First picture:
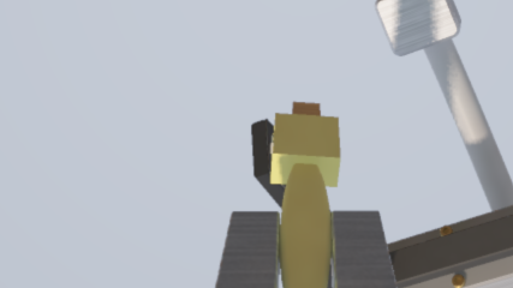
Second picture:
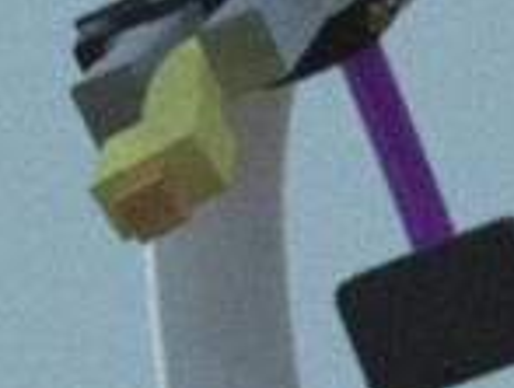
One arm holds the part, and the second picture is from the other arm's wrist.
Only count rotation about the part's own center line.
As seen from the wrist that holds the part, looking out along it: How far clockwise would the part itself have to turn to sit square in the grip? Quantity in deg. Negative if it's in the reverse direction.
-5

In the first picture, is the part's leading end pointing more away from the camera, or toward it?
Away

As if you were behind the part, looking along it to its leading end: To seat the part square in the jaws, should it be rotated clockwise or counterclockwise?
Counterclockwise

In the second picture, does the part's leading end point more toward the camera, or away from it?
Toward
